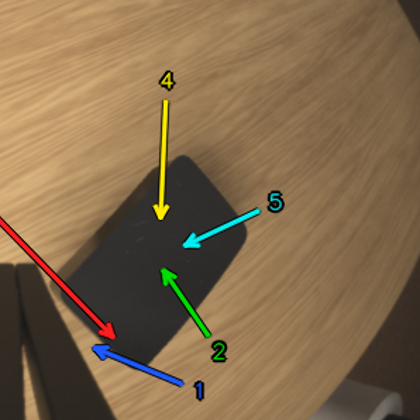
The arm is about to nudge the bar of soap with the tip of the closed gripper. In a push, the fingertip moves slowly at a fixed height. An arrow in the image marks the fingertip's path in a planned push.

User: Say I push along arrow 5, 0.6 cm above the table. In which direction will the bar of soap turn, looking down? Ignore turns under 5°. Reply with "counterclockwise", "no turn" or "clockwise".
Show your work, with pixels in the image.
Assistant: The push goes from [257, 211] to [185, 245].
In the image, it goes mostly left.
The center of mass is at [154, 260]. Projected to the push's height, it's at [148, 260].
The push's line passes through the center of mass.
Pushing left, through the center of mass, slides it with almost no turn.
Answer: no turn
